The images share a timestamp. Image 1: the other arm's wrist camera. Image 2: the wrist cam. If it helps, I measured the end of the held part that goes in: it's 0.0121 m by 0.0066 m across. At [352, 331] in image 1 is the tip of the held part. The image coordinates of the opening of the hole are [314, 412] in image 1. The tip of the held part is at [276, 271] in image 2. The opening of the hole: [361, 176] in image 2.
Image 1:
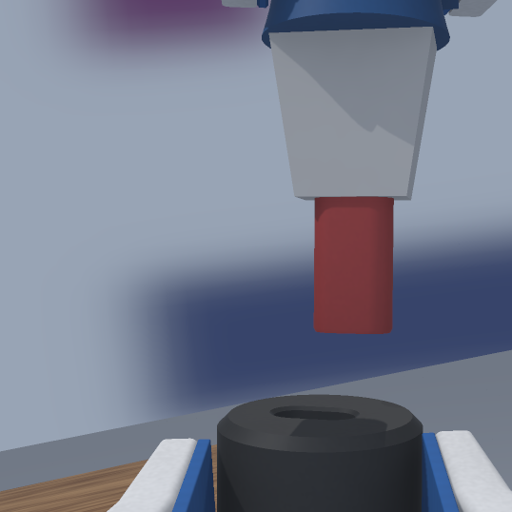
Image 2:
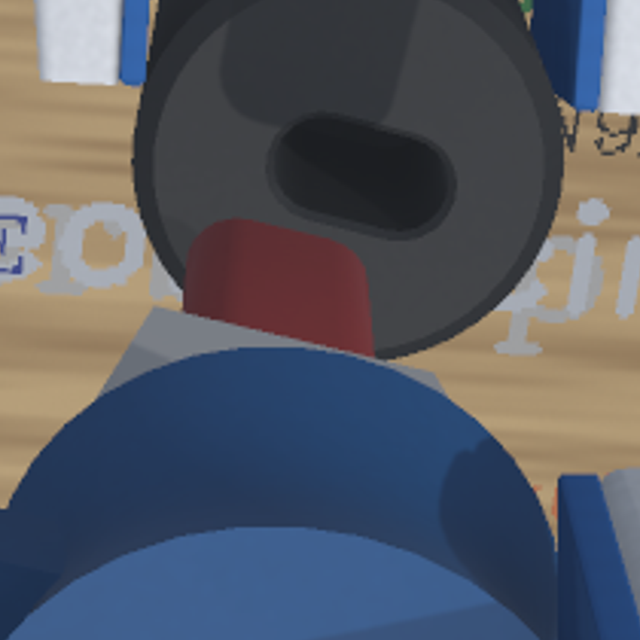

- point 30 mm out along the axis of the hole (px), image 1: [316, 212]
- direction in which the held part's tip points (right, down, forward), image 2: [0.00, -0.30, 0.95]
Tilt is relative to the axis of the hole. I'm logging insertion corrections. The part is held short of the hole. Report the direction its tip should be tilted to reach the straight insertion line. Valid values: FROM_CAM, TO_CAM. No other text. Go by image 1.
FROM_CAM
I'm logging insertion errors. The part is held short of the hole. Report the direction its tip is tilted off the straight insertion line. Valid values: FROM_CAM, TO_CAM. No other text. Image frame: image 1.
TO_CAM
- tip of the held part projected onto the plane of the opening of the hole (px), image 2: [276, 213]
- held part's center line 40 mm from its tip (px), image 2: [276, 564]
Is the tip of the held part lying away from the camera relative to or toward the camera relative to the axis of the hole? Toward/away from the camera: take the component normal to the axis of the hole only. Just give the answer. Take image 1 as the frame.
away
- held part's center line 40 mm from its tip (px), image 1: [355, 68]
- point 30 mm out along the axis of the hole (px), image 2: [377, 334]
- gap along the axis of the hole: 12 mm
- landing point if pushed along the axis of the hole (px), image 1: [352, 408]
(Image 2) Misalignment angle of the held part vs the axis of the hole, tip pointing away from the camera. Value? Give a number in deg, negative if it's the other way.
-2
